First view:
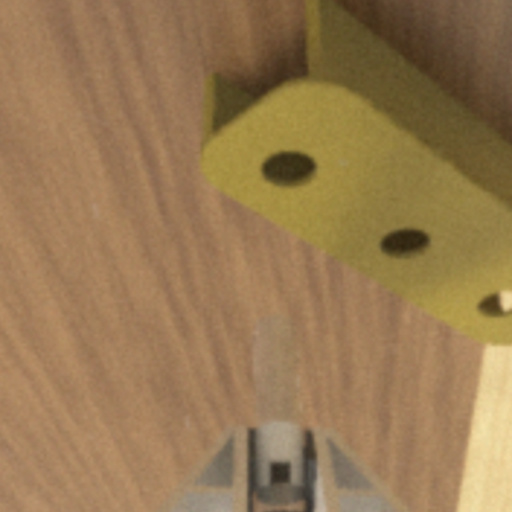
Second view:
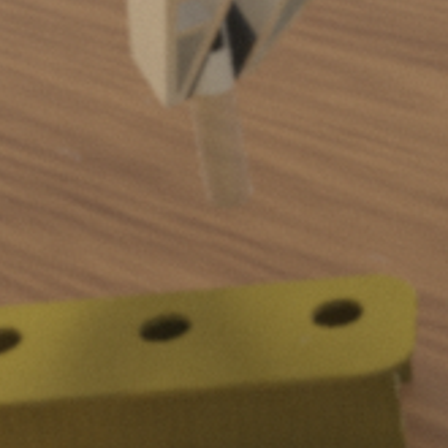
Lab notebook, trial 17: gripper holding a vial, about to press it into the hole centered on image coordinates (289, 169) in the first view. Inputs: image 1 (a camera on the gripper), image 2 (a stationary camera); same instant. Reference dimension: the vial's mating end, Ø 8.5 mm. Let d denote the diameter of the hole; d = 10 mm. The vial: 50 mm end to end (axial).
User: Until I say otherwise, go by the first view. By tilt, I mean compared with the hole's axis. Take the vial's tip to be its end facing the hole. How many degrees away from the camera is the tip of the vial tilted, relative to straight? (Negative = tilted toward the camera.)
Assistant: 5°

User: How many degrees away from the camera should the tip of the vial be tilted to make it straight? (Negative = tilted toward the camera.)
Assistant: -5°

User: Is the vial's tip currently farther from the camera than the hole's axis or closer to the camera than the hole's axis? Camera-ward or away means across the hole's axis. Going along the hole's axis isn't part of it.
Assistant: Farther
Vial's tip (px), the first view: [274, 326]
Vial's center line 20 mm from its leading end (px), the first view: [277, 413]
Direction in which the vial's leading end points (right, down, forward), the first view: [-0.04, -0.80, 0.60]
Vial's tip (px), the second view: [229, 197]
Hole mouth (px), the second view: [337, 312]
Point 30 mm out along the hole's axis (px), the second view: [311, 165]
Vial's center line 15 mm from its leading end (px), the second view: [217, 129]
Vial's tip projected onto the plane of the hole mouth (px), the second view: [241, 253]
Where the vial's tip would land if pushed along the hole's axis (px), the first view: [274, 274]
